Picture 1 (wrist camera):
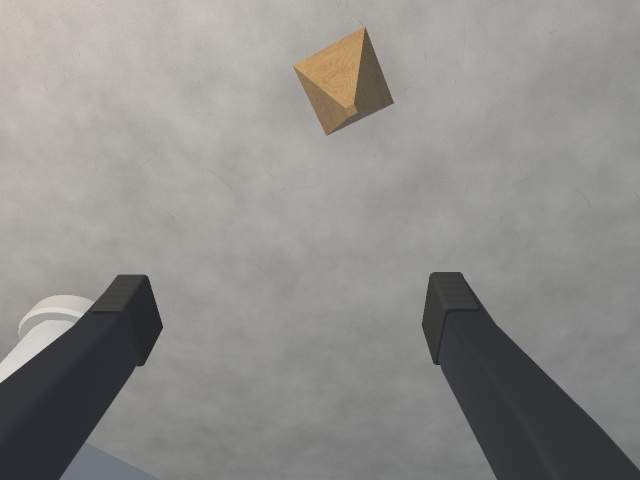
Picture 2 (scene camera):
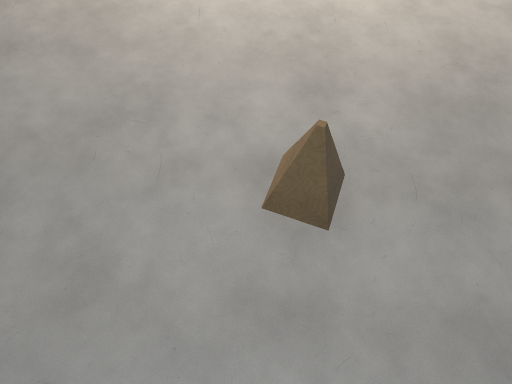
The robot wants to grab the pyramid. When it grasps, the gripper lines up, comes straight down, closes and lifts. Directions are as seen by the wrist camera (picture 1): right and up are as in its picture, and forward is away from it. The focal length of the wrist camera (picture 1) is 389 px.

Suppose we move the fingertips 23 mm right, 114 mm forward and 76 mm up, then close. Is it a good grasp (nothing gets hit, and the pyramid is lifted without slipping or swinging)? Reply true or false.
false
